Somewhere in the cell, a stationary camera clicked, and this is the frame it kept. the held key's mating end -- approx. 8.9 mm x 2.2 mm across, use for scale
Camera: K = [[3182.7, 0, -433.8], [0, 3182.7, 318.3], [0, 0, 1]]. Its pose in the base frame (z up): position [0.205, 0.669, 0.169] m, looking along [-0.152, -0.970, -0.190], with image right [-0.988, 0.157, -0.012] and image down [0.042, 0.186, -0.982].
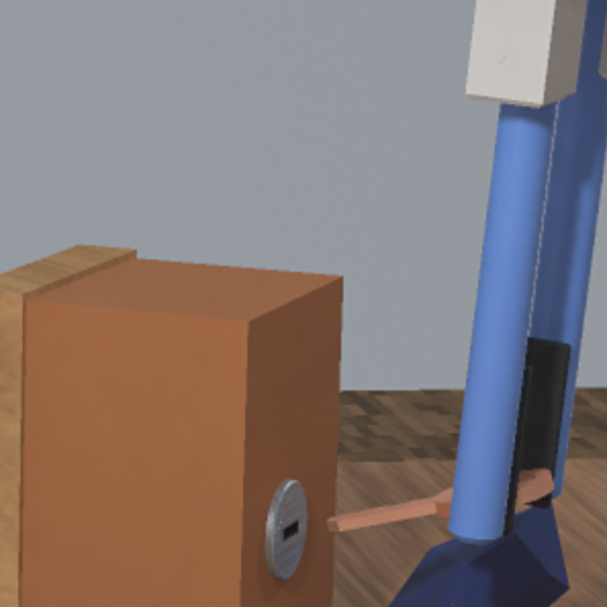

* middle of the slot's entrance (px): (290, 530)
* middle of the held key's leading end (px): (329, 524)
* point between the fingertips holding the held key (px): (505, 516)
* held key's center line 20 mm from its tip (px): (424, 506)
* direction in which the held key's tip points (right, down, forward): [-0.86, 0.21, 0.47]
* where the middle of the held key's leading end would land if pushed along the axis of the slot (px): (290, 519)
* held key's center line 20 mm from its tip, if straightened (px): (424, 536)
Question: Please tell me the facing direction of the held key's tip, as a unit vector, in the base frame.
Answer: [0.78, -0.55, -0.29]
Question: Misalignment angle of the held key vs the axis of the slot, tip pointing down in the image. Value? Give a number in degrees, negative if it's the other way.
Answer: 18
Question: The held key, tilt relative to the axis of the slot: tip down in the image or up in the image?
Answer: down
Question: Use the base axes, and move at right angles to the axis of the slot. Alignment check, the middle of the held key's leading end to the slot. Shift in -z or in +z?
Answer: -z
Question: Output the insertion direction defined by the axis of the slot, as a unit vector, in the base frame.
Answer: [0.76, -0.66, 0.00]
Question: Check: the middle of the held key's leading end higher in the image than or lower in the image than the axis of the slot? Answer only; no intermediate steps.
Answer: higher
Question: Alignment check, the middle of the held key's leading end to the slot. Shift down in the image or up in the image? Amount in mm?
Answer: down, 2.3 mm
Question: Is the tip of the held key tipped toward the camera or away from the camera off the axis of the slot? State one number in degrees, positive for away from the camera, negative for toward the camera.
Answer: -1
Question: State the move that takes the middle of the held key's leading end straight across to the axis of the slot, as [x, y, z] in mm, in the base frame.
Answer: [-0.1, -0.1, -2.4]
